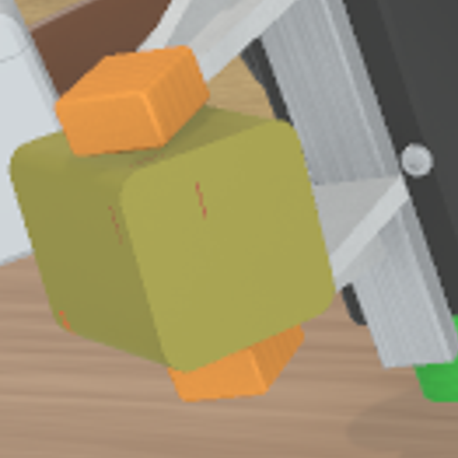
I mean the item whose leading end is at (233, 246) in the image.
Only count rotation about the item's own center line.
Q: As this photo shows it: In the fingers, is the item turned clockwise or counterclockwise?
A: Clockwise
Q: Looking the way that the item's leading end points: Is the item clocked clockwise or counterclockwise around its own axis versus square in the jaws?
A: Counterclockwise
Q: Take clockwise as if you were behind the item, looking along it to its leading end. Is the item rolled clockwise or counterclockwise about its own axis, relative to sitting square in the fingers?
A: Counterclockwise
